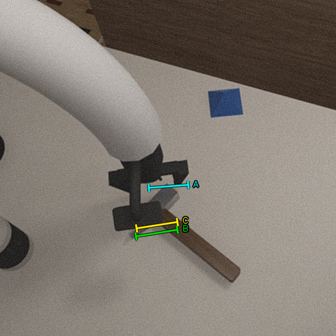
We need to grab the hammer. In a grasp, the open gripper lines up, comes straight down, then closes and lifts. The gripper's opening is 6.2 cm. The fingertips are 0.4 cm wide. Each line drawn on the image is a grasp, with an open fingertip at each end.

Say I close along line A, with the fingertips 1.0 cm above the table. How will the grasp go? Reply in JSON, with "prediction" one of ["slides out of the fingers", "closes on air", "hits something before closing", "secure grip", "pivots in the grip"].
{"prediction": "slides out of the fingers"}
